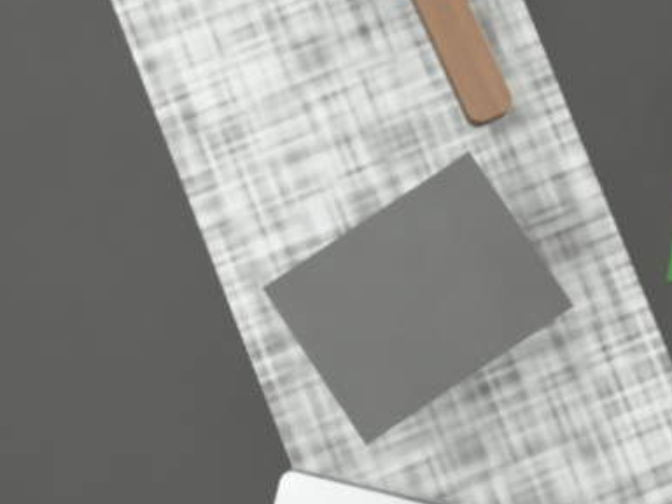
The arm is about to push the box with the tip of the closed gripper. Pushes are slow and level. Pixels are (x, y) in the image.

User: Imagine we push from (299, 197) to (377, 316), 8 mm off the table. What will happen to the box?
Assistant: It slides, and turns counterclockwise by about 30° (seen from above).
